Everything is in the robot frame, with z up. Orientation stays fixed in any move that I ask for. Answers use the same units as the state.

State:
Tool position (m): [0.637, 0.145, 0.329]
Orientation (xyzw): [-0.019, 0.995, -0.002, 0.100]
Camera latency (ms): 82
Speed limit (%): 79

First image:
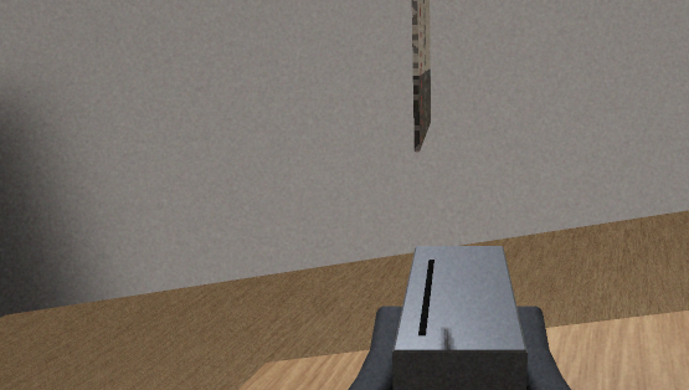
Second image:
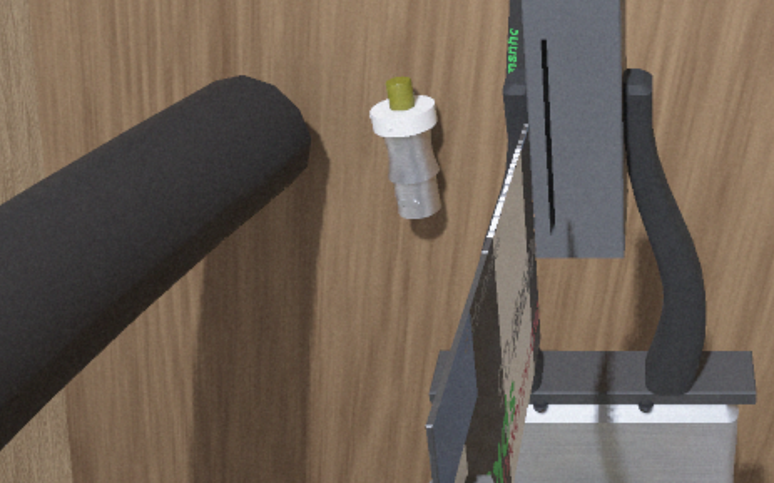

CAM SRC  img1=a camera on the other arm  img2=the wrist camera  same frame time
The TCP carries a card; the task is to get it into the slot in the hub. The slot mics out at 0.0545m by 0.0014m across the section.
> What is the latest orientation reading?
[-0.019, 0.995, -0.002, 0.100]

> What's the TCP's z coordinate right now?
0.329
